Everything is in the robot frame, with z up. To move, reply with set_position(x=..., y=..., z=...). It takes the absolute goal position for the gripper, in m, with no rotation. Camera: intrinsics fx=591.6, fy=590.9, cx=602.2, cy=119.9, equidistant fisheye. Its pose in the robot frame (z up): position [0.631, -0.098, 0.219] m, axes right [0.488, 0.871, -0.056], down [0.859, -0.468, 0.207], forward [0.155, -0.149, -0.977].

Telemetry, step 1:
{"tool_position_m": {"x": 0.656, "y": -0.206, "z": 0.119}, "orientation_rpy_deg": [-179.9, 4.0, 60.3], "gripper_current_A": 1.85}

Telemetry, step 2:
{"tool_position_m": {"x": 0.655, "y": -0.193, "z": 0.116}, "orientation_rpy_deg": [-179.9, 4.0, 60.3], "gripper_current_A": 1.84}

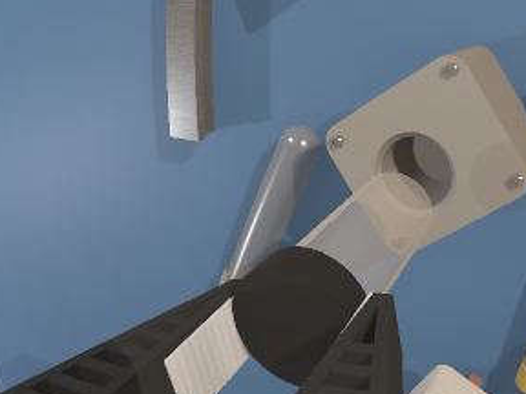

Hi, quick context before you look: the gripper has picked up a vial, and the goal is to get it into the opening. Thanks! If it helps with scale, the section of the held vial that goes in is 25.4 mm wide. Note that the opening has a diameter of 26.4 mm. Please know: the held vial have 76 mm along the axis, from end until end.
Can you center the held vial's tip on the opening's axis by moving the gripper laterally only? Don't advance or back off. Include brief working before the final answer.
Now at {"x": 0.655, "y": -0.193, "z": 0.116}
Move by {"x": -0.005, "y": 0.004, "z": 0.000}
x: 0.655 - 0.005 = 0.650
y: -0.193 + 0.004 = -0.189
z: 0.116 + 0.000 = 0.116
Final answer: set_position(x=0.650, y=-0.189, z=0.116)

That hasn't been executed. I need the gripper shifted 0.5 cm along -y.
set_position(x=0.655, y=-0.198, z=0.116)

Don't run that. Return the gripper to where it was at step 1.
set_position(x=0.656, y=-0.206, z=0.119)
